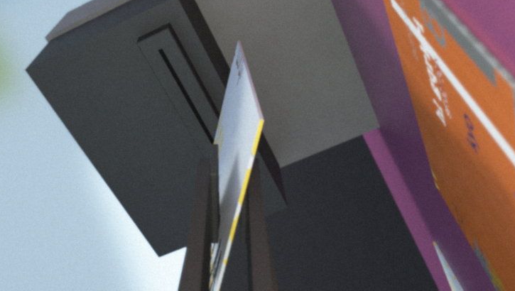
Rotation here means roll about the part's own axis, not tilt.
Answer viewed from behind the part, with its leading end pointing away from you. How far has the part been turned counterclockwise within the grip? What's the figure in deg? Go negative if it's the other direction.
-13.2
